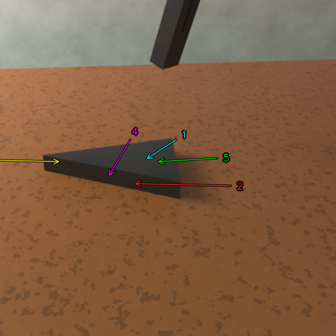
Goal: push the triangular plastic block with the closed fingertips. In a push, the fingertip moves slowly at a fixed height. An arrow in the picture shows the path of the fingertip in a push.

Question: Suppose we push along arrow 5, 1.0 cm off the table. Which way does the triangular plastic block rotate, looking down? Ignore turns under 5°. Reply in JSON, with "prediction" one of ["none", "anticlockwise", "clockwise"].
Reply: {"prediction": "none"}
